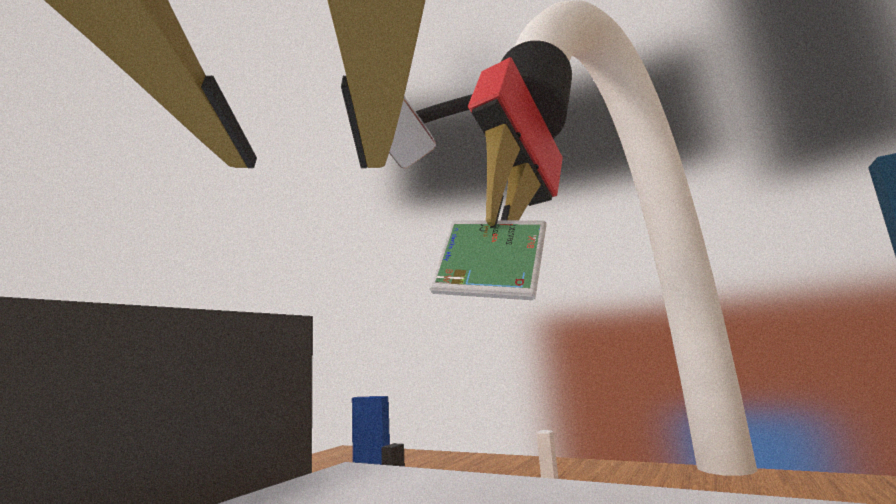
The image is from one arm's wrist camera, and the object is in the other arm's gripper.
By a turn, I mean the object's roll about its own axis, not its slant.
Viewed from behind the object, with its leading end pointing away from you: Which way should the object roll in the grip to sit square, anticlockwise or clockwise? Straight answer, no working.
Clockwise
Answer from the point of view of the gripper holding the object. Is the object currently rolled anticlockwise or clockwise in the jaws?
Anticlockwise
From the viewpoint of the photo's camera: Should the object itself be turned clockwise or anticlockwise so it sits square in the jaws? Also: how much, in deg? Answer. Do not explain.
Anticlockwise, 19 deg
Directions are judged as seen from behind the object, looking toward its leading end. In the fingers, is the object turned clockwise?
No
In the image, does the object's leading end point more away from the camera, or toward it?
Toward
